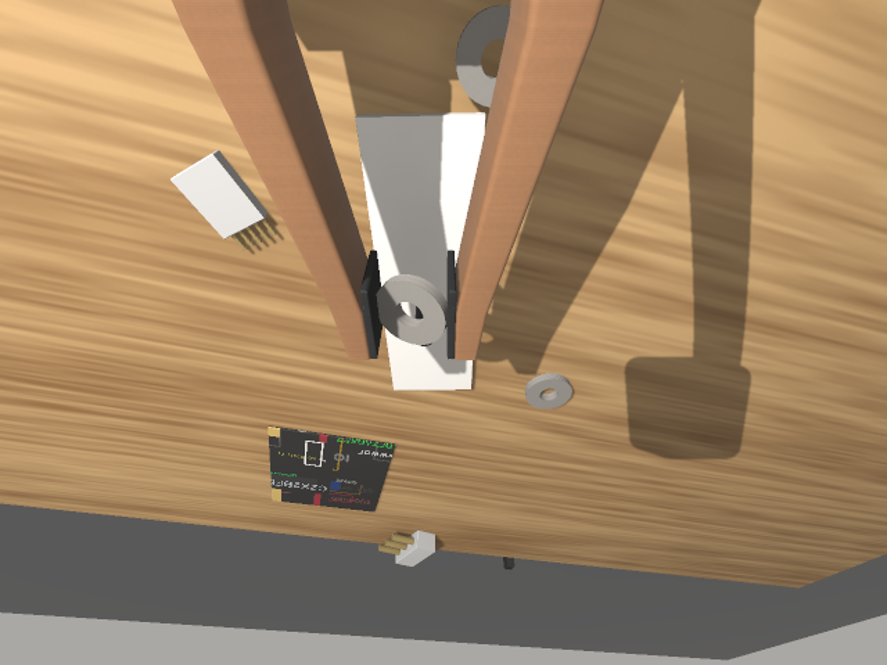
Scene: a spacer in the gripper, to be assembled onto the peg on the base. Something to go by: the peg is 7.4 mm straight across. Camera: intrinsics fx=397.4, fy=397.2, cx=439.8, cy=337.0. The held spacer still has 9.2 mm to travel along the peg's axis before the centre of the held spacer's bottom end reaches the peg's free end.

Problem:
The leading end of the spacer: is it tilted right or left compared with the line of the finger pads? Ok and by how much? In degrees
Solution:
right, 21°
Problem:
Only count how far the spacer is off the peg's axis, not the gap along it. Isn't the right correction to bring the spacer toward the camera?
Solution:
No
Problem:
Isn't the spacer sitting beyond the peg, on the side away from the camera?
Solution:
No
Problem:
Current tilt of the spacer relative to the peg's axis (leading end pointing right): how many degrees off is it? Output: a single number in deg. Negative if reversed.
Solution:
+21
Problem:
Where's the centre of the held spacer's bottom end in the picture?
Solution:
x=414, y=306
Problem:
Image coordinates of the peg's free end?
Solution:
x=424, y=338
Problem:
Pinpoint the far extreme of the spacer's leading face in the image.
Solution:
x=413, y=334
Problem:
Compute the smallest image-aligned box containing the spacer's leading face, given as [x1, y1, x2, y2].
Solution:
[381, 273, 450, 336]
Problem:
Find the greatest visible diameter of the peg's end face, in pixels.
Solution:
21 px
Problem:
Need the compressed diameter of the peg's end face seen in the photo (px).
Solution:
15 px
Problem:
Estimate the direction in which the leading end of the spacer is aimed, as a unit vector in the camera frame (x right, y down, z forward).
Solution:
[0.35, -0.61, 0.71]
